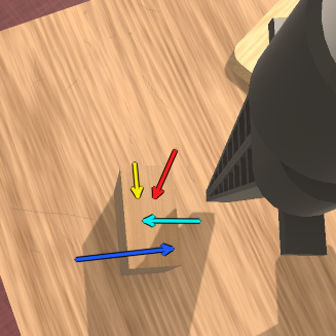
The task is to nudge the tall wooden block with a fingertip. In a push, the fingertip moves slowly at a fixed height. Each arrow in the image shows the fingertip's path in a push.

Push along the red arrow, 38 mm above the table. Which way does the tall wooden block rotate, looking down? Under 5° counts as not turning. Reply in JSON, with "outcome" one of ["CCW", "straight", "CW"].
{"outcome": "straight"}

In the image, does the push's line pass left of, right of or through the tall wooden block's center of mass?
Through it

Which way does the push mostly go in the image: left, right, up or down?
down
